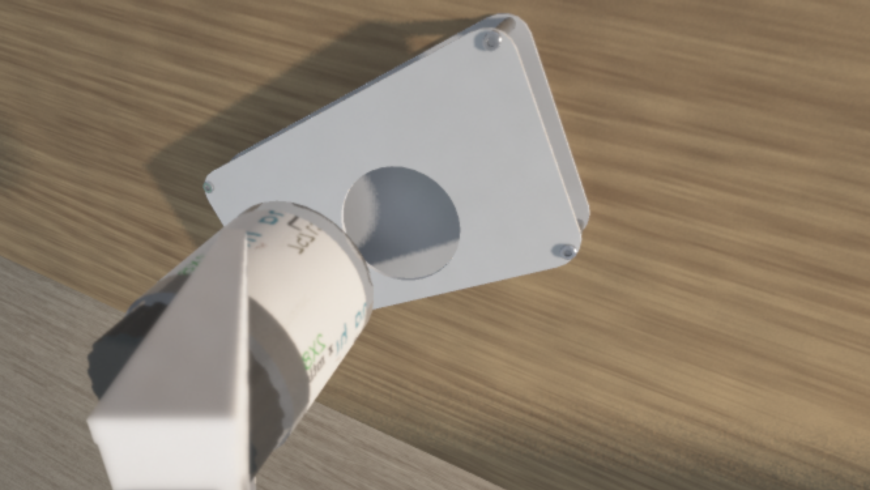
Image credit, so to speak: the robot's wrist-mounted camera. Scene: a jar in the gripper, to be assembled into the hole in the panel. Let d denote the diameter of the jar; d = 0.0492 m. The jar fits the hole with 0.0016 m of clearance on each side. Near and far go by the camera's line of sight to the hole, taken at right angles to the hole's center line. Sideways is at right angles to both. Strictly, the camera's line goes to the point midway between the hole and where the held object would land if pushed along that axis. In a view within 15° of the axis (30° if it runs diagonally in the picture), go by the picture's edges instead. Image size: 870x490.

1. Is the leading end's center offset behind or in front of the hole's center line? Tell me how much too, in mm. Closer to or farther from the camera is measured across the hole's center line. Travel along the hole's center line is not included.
In front, 23.0 mm

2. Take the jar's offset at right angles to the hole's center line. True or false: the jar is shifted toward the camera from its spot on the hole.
True

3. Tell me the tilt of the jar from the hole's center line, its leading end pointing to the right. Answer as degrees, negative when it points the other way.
0.0
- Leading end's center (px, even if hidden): x=298, y=276
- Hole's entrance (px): x=398, y=226
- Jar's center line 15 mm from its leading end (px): x=273, y=303
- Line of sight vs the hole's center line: 33.2°
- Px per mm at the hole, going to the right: 2.4
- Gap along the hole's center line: 88.2 mm
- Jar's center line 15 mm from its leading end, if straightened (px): x=273, y=303
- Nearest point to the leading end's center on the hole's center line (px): x=302, y=348
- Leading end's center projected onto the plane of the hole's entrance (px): x=401, y=163
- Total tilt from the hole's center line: 0.1°
